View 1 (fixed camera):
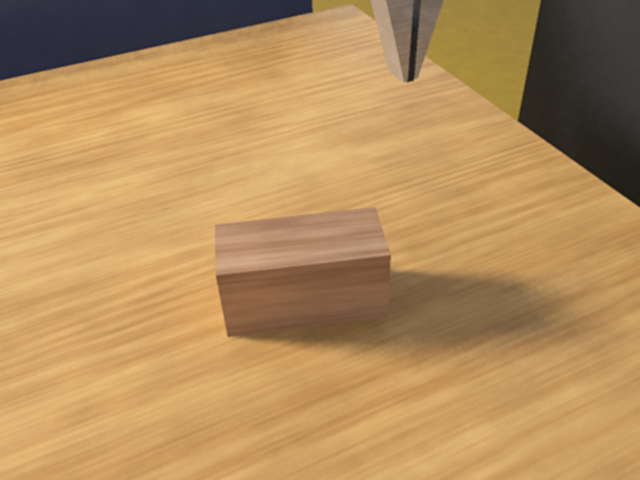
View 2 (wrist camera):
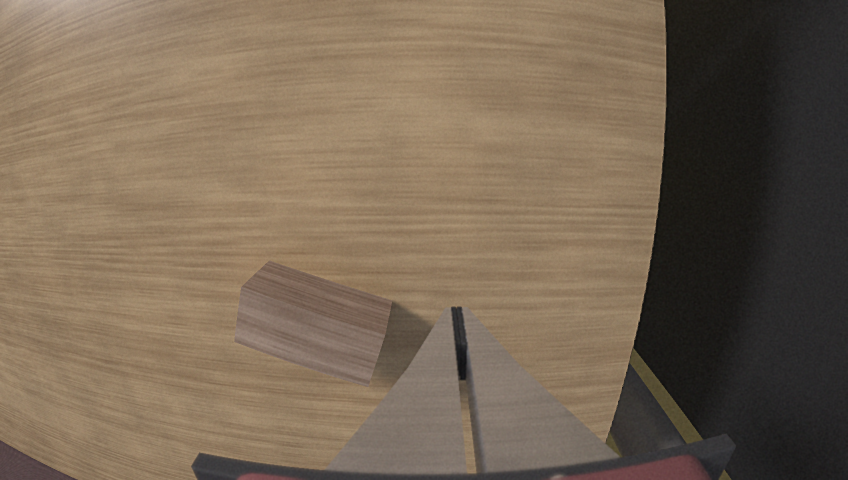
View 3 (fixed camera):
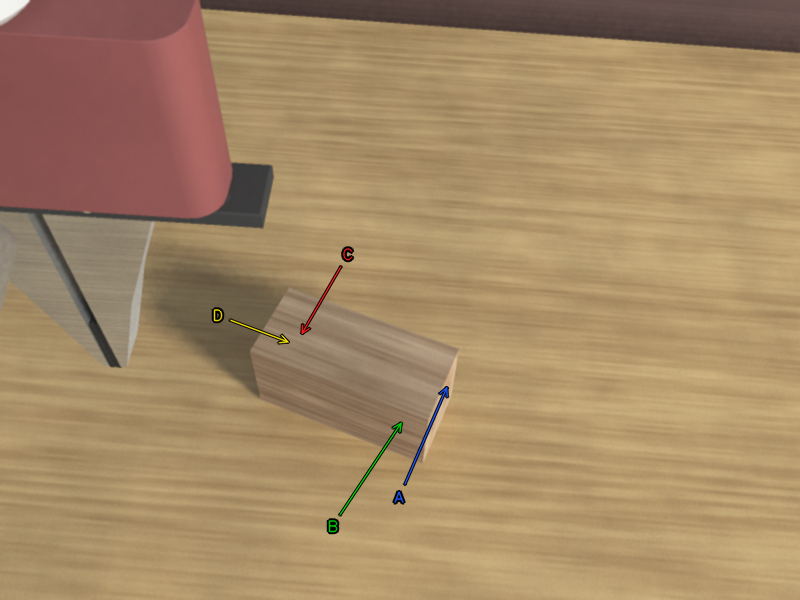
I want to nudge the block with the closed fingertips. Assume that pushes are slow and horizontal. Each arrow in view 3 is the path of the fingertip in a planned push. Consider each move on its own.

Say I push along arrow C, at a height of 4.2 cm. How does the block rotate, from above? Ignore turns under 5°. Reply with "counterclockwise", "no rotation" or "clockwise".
counterclockwise

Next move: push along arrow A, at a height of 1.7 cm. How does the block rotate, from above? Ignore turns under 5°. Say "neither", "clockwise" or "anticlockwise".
anticlockwise

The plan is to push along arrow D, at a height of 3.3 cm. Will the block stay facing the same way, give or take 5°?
Yes.
